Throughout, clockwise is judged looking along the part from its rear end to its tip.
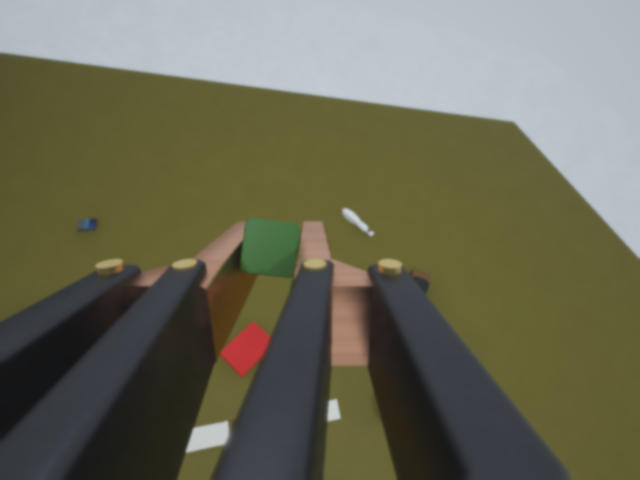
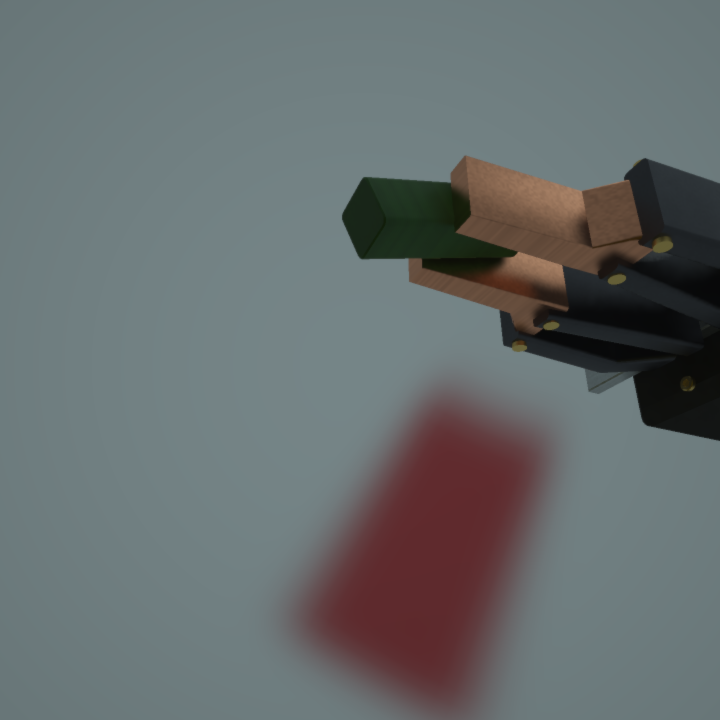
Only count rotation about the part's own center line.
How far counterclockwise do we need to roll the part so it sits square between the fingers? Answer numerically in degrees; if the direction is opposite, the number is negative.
7

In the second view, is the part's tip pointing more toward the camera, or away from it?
Toward
